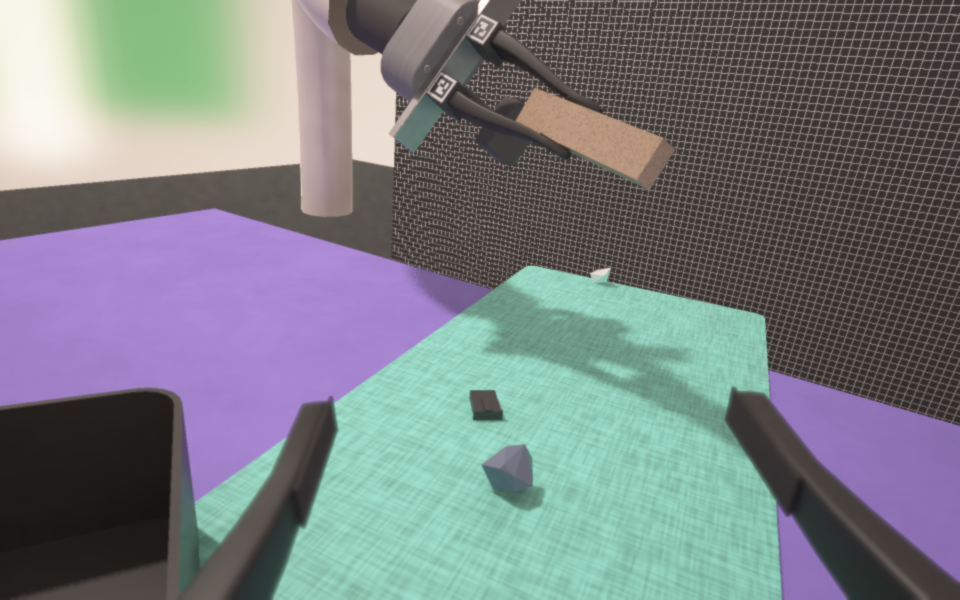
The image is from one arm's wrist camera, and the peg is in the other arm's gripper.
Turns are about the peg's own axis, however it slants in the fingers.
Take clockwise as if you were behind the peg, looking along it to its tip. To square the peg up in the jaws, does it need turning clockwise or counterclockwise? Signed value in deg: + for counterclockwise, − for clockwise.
+7.2

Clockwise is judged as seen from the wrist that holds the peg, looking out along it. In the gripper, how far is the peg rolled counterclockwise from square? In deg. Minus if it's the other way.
-7.2

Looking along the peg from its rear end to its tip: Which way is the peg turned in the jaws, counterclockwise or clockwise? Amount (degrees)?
7.2° clockwise
